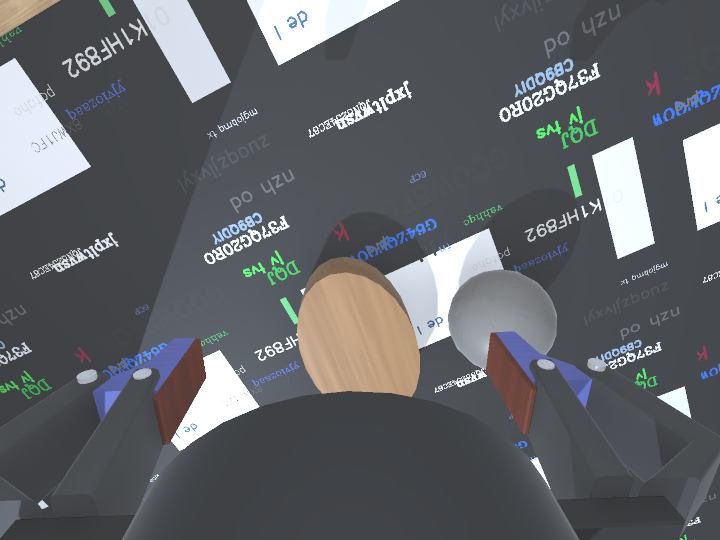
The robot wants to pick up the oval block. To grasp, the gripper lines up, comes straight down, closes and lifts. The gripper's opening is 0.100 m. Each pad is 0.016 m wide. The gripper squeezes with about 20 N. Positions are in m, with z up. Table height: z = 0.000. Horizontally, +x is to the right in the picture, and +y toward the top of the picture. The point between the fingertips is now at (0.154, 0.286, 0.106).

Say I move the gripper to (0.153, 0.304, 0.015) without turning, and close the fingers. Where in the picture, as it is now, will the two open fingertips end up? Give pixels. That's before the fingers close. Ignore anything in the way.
(254, 238) and (434, 236)

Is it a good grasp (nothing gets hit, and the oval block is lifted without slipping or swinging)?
No.

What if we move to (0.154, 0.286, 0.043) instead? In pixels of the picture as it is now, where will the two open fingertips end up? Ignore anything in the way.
(247, 288) and (444, 284)

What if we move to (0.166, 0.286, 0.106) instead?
(240, 357) and (521, 350)

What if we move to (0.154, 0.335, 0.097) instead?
(192, 212) and (494, 209)

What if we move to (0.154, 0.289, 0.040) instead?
(248, 279) and (443, 276)
